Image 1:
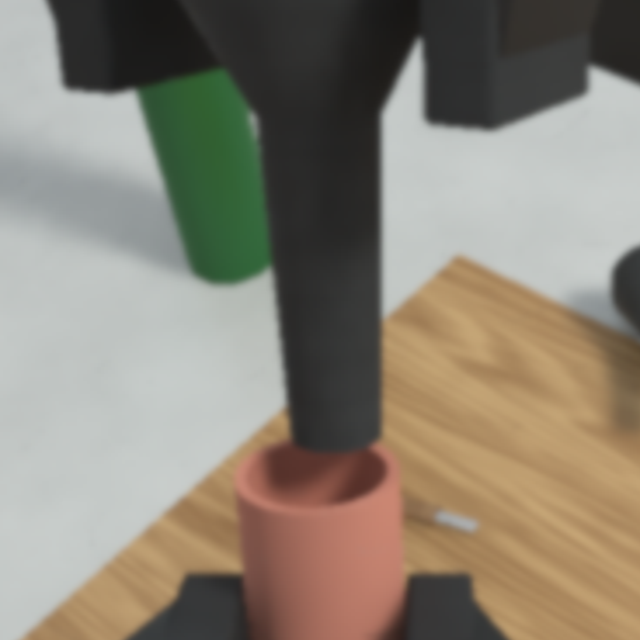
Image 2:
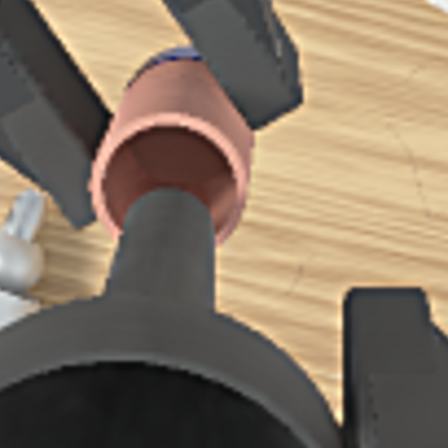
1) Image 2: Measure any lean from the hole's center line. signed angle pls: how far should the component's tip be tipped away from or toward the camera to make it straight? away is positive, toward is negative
+2°

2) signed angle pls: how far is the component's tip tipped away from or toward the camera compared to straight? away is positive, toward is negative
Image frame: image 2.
-2°

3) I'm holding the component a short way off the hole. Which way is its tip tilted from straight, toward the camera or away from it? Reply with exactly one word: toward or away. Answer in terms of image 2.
toward

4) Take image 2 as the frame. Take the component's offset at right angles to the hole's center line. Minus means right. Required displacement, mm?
1.1 mm

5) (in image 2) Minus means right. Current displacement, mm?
-1.1 mm

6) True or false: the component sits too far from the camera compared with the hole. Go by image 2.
True

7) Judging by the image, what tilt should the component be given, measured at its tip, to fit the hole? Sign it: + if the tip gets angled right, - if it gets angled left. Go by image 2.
2°

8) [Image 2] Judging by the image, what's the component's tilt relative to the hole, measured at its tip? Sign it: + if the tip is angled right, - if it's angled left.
-2°
